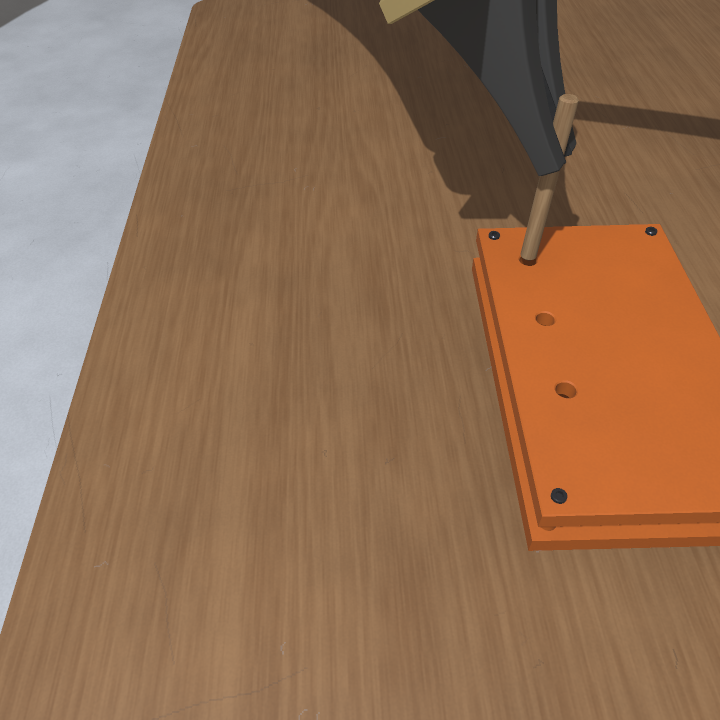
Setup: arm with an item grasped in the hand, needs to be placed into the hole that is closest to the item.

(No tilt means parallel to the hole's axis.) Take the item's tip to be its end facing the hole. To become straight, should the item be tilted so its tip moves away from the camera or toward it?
It should be tilted so its tip moves away from the camera.

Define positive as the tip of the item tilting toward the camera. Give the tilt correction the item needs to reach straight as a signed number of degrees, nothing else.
-4

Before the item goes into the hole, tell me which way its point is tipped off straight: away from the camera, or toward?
Toward
